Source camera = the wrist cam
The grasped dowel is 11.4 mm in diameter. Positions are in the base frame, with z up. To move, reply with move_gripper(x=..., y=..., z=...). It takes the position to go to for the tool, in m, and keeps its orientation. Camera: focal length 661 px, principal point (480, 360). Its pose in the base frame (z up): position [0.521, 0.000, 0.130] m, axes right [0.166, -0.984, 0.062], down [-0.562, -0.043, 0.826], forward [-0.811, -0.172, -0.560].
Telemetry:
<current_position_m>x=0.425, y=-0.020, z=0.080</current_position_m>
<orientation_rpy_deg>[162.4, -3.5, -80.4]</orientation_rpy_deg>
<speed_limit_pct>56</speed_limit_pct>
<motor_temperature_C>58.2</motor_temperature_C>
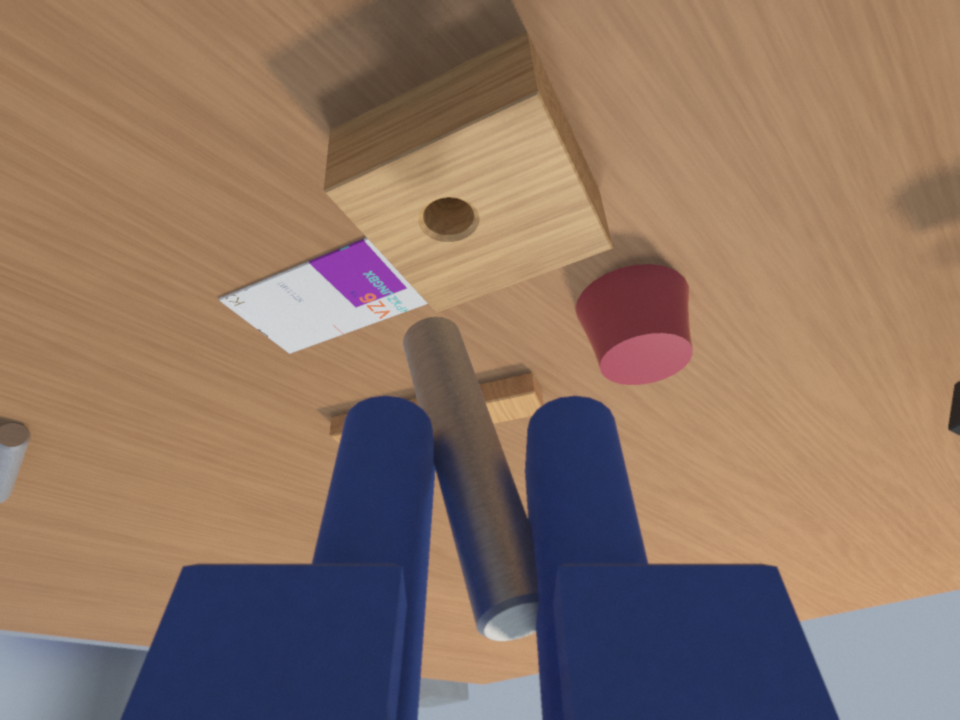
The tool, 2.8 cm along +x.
move_gripper(x=0.453, y=-0.020, z=0.080)
